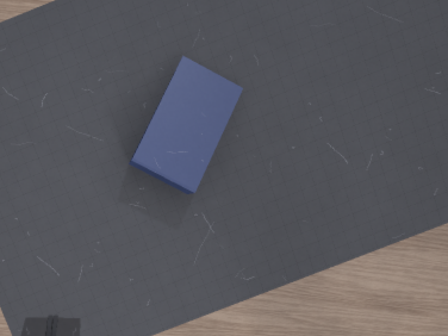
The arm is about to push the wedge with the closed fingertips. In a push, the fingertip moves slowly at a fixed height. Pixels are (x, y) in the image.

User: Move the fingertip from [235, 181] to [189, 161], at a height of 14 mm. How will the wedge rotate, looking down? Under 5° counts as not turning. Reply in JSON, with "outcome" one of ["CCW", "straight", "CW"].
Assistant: {"outcome": "CW"}

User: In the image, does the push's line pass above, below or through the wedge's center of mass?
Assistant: Below it

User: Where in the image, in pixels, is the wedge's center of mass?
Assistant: [180, 138]

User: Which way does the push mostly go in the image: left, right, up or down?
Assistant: left
